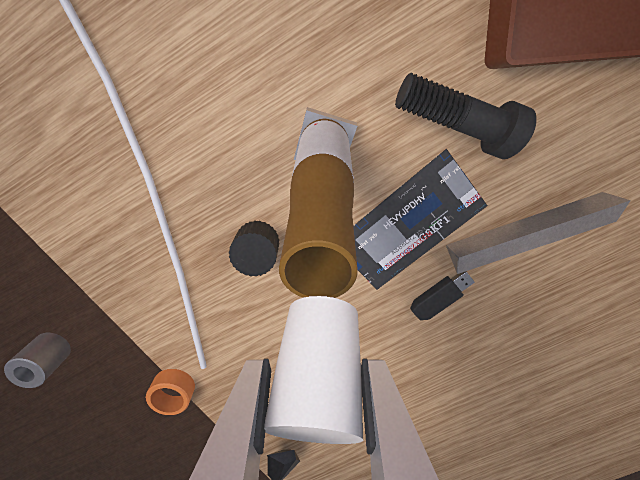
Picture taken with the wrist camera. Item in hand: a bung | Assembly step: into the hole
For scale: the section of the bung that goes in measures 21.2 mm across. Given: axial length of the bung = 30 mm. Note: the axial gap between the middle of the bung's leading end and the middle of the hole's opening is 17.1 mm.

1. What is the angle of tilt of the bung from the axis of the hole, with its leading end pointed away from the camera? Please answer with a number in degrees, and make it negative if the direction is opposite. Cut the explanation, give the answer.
-17
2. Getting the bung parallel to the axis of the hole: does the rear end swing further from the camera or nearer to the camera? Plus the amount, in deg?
Nearer, 17°
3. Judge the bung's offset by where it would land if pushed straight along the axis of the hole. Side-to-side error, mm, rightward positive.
2.0 mm
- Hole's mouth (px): [318, 273]
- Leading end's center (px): [323, 312]
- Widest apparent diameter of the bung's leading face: 68 px
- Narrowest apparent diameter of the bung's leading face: 30 px
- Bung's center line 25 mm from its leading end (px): [314, 411]
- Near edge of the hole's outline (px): [318, 246]
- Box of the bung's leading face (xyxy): [289, 296, 357, 326]
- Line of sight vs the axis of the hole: 41°
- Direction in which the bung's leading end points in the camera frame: [0.09, -0.79, 0.60]
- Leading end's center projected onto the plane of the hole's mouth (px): [324, 272]
